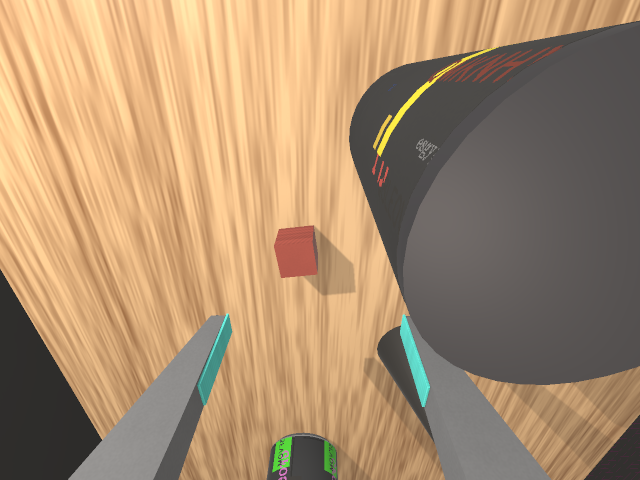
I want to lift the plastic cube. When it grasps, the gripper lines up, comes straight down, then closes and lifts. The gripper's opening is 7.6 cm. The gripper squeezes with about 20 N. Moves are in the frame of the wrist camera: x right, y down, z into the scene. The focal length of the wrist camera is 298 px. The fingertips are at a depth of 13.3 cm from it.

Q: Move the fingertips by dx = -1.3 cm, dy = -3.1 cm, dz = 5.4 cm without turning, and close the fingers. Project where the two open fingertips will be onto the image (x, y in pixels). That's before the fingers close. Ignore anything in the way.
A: (236, 248) and (357, 249)

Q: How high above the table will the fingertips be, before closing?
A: 0.3 cm

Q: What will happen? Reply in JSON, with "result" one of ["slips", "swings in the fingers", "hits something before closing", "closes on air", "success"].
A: {"result": "success"}
